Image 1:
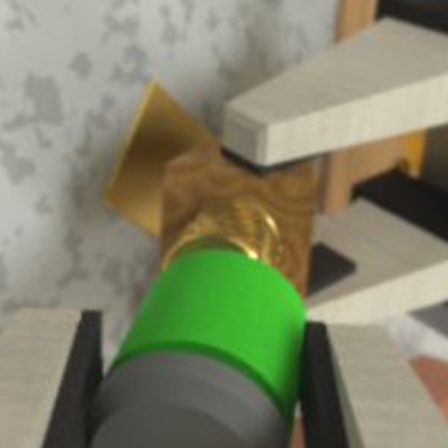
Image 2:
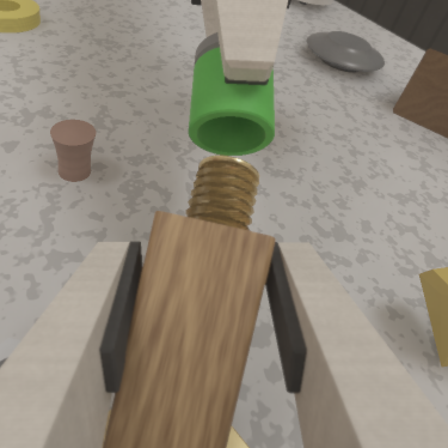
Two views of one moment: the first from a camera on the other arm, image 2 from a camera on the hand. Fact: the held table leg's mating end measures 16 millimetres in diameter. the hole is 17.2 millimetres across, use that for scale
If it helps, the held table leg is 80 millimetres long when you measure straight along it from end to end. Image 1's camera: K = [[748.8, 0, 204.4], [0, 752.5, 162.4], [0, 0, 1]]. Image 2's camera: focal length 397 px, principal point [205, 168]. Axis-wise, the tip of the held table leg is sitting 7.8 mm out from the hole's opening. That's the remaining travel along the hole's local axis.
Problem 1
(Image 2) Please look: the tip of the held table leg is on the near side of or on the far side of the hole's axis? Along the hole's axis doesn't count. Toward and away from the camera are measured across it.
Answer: far side
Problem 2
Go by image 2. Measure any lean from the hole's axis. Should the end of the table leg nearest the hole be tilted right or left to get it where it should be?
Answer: left
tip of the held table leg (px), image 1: [212, 284]
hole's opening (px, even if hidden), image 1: [226, 320]
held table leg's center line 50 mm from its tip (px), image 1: [259, 192]
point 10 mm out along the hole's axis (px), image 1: [239, 280]
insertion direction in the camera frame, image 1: [-0.22, 0.39, -0.90]
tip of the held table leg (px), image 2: [229, 170]
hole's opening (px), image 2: [231, 135]
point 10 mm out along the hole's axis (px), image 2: [229, 171]
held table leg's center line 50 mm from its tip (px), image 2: [178, 394]
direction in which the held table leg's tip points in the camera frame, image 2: [0.23, -0.87, 0.44]
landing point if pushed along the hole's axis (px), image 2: [230, 143]
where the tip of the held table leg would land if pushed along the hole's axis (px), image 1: [199, 315]
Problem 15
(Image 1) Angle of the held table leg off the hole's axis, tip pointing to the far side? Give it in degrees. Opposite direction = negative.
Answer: -10
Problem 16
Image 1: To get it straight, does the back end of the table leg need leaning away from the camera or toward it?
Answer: Toward the camera
